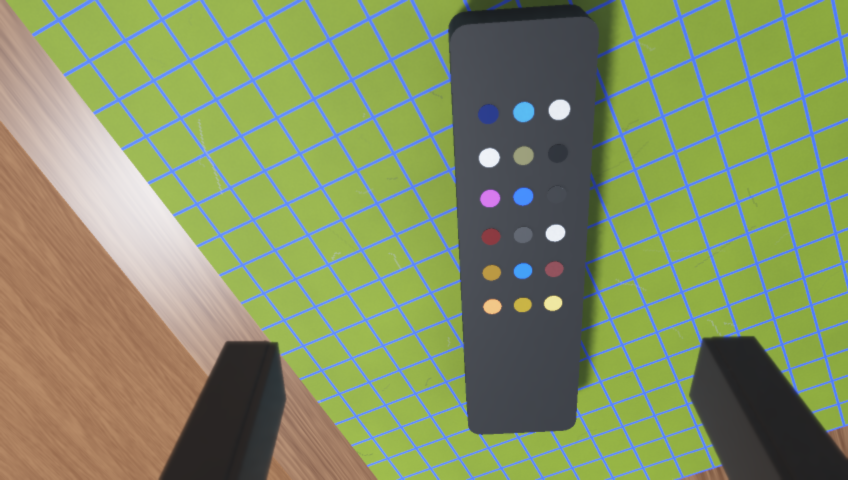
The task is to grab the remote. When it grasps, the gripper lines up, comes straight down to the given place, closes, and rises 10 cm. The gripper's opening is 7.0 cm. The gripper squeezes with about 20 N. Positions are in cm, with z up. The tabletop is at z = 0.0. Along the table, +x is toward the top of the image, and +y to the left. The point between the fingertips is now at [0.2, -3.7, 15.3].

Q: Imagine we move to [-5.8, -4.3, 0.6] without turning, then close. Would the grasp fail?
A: Yes.
